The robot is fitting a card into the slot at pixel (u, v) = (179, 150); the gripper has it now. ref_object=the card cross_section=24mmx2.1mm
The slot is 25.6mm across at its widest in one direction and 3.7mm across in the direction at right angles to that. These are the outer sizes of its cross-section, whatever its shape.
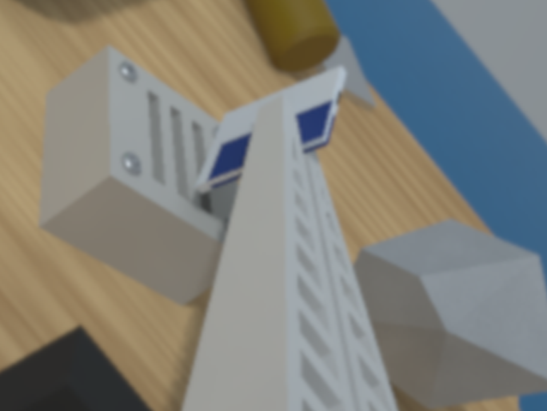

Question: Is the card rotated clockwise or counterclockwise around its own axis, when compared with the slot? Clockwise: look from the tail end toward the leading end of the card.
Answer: Clockwise

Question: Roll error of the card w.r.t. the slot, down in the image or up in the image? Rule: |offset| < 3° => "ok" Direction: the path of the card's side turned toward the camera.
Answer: Up

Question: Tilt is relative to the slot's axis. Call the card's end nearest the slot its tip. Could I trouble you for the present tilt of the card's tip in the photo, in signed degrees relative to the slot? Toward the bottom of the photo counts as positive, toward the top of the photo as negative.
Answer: -11°

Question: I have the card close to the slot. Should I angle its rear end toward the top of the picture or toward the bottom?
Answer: Top

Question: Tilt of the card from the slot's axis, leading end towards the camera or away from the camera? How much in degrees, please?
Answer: Away, 7°

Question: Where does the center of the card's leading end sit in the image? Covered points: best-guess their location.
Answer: (213, 152)

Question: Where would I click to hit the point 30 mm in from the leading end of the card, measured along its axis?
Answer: (327, 106)

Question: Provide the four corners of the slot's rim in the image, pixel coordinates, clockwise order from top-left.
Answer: (169, 104), (180, 112), (189, 201), (177, 194)

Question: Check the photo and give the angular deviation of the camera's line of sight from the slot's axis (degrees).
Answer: 61°

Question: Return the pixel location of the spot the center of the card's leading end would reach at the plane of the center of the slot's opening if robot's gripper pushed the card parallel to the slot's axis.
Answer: (187, 169)

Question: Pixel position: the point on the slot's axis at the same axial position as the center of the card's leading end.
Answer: (204, 133)

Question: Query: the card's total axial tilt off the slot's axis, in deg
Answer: 13°
